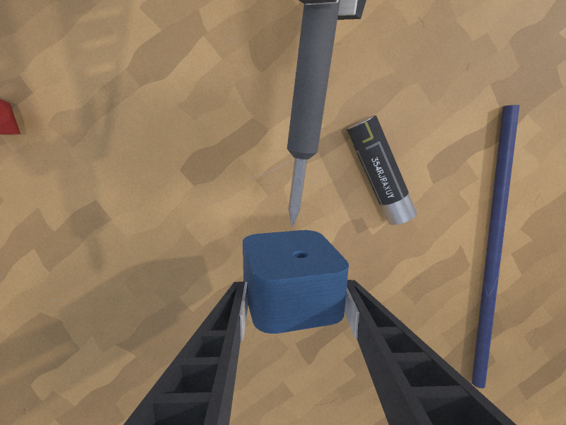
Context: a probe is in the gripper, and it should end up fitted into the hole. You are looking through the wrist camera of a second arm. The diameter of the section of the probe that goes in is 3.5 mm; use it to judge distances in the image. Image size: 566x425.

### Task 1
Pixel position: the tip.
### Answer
(292,226)

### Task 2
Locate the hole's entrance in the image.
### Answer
(300,254)

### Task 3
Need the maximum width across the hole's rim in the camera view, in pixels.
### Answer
12 px

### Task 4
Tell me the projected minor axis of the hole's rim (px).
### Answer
6 px

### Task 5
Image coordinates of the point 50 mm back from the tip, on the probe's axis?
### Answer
(317,38)

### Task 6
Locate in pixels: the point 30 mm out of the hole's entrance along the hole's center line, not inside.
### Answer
(304,161)

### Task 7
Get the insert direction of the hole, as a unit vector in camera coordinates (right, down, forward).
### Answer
[-0.02, 0.94, 0.33]

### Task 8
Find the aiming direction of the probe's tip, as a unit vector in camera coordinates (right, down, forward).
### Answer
[-0.11, 0.94, 0.33]

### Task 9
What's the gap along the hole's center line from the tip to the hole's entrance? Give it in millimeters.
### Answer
11.6 mm

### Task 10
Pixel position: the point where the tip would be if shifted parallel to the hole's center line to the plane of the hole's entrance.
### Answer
(291,261)

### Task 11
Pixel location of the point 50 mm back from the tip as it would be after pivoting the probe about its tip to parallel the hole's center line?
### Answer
(297,36)

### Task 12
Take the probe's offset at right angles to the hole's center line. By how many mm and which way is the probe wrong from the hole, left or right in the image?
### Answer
2.9 mm left

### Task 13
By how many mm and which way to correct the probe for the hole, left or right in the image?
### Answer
2.9 mm right

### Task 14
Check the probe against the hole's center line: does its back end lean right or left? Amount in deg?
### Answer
Right, 6°

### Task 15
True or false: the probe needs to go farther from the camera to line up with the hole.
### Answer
True

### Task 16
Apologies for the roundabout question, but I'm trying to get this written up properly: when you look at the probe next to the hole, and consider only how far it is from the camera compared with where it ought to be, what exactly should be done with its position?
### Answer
Move it farther from the camera
